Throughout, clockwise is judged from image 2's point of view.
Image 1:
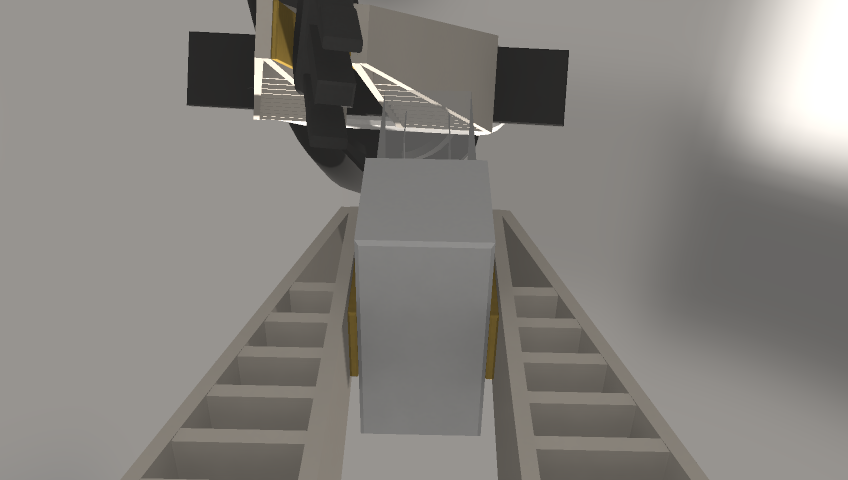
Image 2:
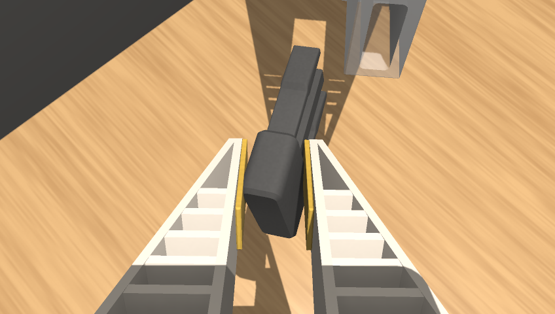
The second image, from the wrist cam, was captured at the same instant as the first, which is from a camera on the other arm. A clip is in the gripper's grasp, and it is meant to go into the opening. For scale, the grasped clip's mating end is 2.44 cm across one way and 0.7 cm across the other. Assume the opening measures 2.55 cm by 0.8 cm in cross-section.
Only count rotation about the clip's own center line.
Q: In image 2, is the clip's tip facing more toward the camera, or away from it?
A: Away
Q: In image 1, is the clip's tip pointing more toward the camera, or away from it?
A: Toward
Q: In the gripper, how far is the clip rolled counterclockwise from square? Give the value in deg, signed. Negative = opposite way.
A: 10
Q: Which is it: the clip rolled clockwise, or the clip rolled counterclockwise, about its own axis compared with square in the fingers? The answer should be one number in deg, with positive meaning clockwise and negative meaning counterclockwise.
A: -10
